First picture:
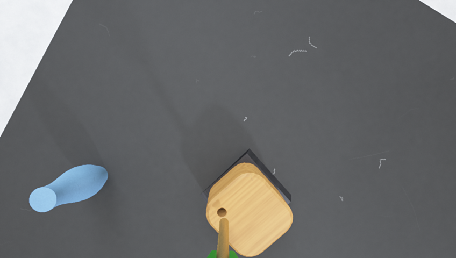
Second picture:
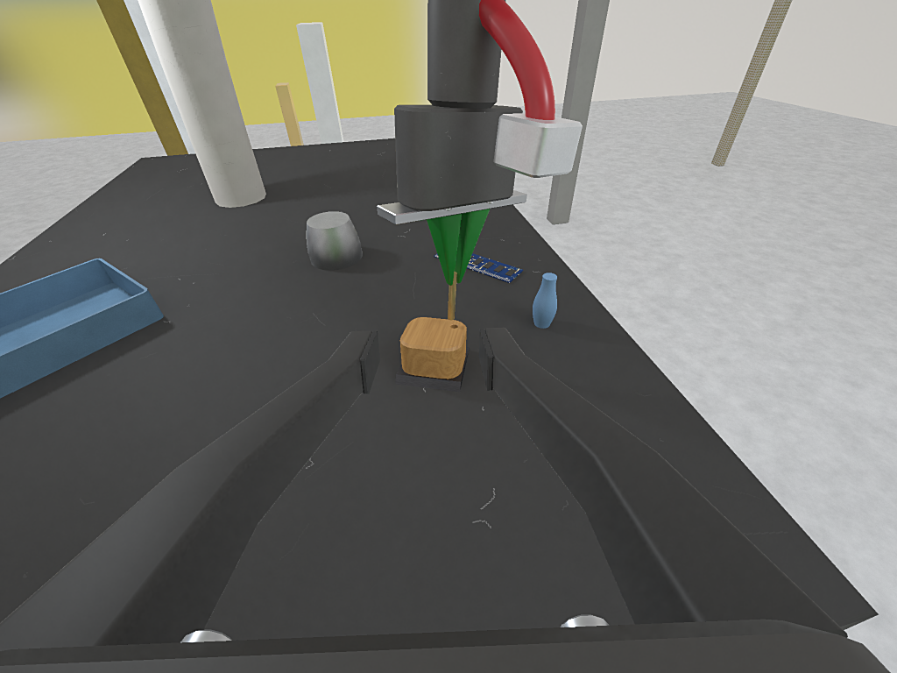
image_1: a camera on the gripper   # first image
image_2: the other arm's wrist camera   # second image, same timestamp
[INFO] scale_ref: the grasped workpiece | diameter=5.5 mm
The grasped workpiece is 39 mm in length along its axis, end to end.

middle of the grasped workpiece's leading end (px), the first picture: (224, 222)
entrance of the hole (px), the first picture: (221, 212)
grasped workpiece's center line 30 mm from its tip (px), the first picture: (222, 255)
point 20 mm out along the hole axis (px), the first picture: (221, 231)
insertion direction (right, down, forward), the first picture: [-0.02, -0.09, 1.00]
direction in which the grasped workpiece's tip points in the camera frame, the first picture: [0.00, -0.04, 1.00]
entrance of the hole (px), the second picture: (454, 326)
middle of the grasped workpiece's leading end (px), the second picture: (450, 318)
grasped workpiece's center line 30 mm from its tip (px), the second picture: (452, 284)
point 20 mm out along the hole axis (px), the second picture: (454, 303)
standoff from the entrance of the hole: 6.4 mm
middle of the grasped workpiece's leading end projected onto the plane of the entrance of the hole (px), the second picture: (450, 325)
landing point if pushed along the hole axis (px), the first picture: (224, 216)

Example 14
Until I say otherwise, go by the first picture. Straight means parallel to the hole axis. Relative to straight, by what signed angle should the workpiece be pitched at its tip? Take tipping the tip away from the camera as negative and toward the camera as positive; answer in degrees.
+2.7°

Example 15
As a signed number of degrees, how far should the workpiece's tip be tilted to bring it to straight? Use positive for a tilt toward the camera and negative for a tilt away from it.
+2.7°

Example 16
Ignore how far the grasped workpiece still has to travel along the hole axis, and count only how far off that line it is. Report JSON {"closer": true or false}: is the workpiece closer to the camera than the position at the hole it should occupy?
{"closer": false}

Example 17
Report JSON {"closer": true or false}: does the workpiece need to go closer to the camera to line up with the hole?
{"closer": true}

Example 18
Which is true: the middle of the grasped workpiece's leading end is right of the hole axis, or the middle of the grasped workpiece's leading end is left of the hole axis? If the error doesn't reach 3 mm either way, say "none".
none

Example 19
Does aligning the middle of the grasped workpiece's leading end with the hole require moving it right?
no
